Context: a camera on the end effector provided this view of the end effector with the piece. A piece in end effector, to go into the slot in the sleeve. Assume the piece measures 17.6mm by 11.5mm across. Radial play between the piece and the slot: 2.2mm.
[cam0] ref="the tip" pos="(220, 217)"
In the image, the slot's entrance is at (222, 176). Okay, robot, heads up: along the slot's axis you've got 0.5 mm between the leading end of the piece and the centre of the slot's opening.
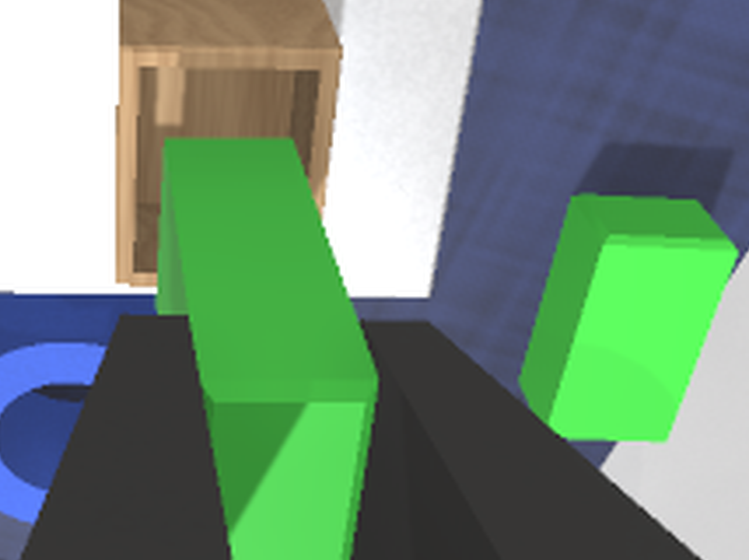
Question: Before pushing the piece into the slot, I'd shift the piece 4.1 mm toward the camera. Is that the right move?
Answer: No. Swing the piece's back end 2° left, pivoting on its tip. Then make that move, and guide it straight in.
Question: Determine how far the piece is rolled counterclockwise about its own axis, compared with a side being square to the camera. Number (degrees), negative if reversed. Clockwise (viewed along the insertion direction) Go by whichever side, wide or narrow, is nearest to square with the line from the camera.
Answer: -14
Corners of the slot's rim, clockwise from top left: (138, 66), (320, 69), (298, 275), (133, 273)
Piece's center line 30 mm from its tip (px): (268, 445)
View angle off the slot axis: 32°
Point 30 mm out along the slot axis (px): (256, 405)
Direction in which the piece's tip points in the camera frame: [-0.04, -0.43, 0.90]
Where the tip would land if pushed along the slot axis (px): (220, 214)
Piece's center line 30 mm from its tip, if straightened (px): (253, 456)
